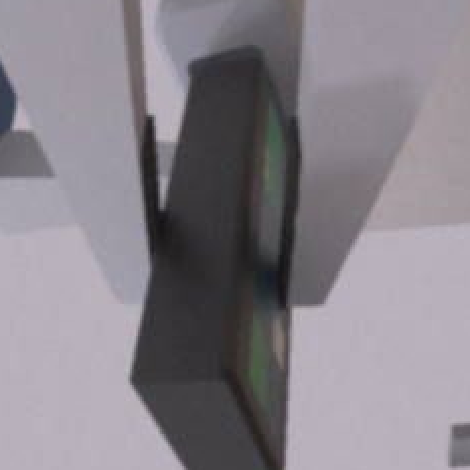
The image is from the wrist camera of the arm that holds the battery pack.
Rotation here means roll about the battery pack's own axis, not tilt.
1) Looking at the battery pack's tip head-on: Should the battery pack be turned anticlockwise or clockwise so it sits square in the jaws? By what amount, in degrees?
15.7 degrees anticlockwise

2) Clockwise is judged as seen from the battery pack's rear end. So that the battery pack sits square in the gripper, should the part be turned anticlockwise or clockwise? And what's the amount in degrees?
15.7 degrees clockwise

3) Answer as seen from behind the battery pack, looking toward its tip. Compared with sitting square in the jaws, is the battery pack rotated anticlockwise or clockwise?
anticlockwise

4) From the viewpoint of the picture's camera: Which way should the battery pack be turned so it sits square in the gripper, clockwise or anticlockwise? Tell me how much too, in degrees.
15.7 degrees clockwise
